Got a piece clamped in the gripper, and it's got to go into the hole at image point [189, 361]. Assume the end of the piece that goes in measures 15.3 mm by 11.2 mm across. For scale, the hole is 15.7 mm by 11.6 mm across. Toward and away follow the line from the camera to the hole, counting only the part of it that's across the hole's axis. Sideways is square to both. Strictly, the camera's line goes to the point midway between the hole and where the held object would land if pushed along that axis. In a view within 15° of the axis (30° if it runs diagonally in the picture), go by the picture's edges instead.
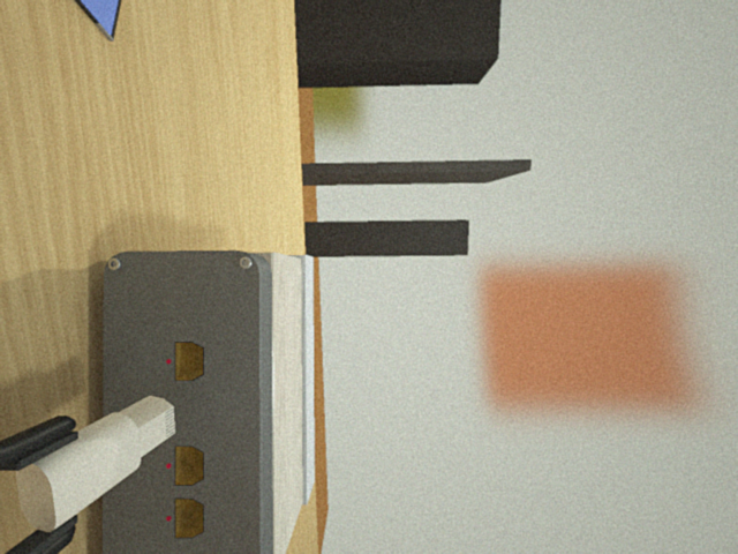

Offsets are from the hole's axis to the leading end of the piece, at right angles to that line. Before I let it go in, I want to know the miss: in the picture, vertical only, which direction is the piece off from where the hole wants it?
Down
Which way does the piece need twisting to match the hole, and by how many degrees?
Counterclockwise, 3.7°
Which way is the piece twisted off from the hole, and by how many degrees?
Clockwise, 3.7°
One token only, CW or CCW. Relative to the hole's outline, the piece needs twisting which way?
CCW
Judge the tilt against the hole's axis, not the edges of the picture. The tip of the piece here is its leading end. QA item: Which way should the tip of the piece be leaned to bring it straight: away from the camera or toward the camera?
The tip should be leaned 17.8° away from the camera.
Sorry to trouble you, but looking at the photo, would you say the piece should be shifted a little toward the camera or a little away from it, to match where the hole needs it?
toward
